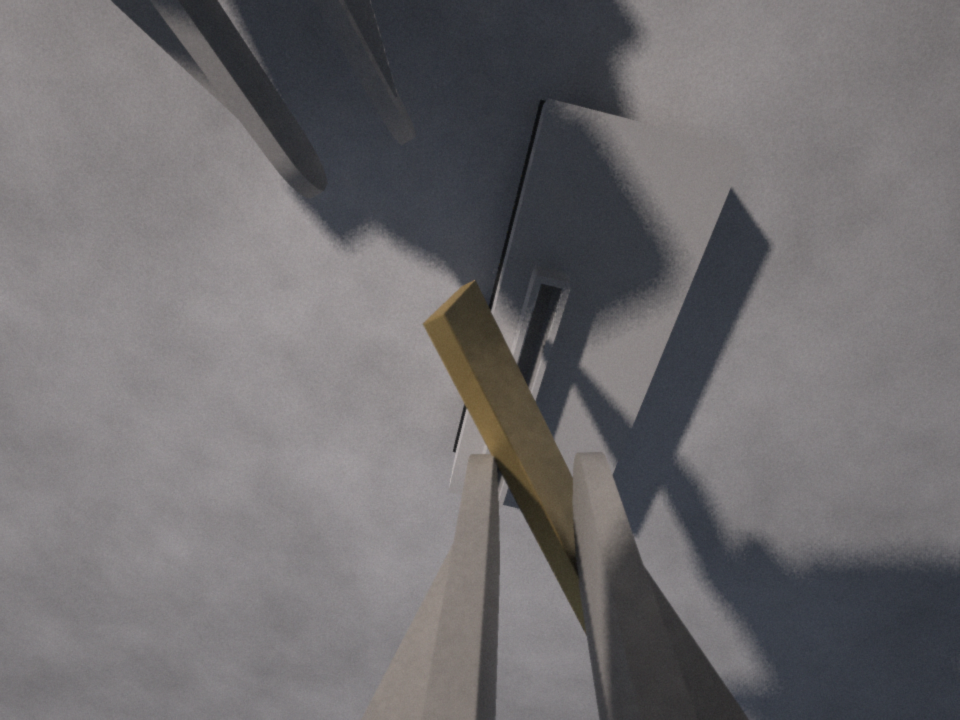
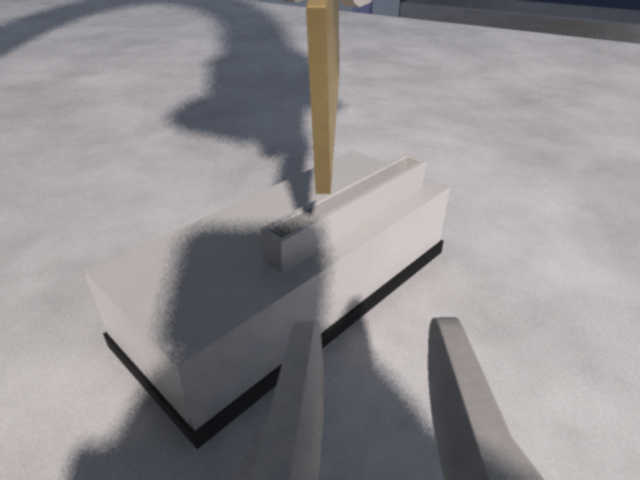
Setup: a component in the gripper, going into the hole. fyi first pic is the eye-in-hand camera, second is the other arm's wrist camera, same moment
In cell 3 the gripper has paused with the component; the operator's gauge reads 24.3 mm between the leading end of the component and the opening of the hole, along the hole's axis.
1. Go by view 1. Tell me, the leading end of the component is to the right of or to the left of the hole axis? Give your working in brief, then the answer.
Leading end at [534, 417], hole at [516, 403]
Gap along the axis ≈ 24.3 mm
Pushed straight in, it lands at [531, 371]
Its miss has a component of 15.8 px right
Scale that way ≈ 3.8 px/mm
Offset = 15.8 / 3.8 = 4.2 mm
Answer: right
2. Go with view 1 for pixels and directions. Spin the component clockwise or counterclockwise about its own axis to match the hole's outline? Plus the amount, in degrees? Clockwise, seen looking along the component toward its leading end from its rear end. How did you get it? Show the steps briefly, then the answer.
Across its leading end, its midline runs from [527, 420] to [541, 414]
Matched to the hole, that would run from [527, 415] to [542, 419]
So it's rolled about 40° counterclockwise
Answer: 40 degrees clockwise
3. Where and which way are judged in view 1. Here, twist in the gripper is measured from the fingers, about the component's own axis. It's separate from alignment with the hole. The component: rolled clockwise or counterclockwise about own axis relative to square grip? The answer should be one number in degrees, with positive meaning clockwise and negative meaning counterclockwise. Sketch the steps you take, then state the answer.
Across its leading end, its midline runs from [527, 420] to [541, 414]
Square in the fingers, that would run from [527, 417] to [542, 417]
So it's rolled about 24° counterclockwise
Answer: -24
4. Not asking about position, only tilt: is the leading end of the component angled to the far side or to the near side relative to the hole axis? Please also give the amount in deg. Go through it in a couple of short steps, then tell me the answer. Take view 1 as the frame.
If it were straight, the component would be seen about 29° from end-on
It's seen about 22° from end-on
Its rear end leans 29 - 22 = 7° to the near side, so its leading end points to the far side
Answer: 7 degrees to the far side
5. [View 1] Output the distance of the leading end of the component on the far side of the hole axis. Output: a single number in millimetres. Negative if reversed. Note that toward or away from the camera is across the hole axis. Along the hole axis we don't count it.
-9.4
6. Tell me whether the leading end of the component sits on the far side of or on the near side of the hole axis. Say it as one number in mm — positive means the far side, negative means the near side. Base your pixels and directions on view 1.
-9.4
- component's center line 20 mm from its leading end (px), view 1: [534, 458]
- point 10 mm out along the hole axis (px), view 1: [517, 422]
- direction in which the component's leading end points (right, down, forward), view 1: [0.11, -0.28, 0.96]
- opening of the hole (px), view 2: [353, 190]
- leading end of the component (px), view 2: [329, 123]
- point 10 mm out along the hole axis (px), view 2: [355, 161]
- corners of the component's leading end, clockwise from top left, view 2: [329, 75], [339, 75], [330, 194], [315, 194]
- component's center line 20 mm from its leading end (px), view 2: [328, 48]
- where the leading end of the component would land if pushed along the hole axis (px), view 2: [328, 200]
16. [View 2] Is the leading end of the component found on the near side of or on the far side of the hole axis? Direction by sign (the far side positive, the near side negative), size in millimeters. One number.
-6.9
